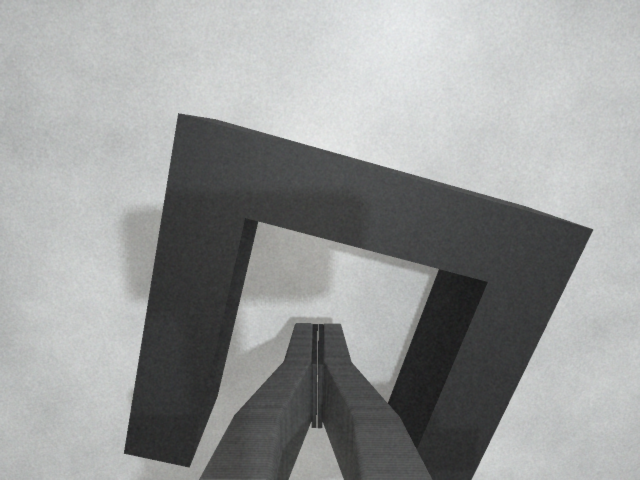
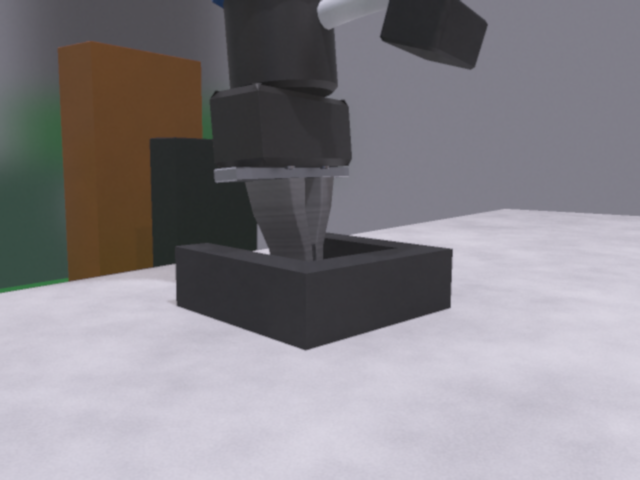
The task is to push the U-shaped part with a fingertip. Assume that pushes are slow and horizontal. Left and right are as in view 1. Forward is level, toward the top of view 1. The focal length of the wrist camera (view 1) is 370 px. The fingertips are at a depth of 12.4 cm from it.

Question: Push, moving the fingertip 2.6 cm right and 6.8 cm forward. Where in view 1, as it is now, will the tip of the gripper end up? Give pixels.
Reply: (409, 141)

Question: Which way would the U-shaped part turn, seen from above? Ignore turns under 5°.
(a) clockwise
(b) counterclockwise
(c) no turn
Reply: c
